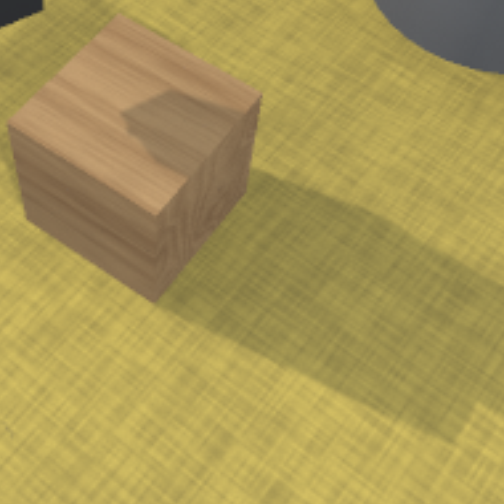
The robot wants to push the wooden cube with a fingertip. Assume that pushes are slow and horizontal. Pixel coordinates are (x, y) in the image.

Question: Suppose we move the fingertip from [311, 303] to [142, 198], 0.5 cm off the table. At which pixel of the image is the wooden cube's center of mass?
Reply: [136, 160]

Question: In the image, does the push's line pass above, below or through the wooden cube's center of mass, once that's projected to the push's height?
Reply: Through it

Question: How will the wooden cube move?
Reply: It slides along with almost no turn.
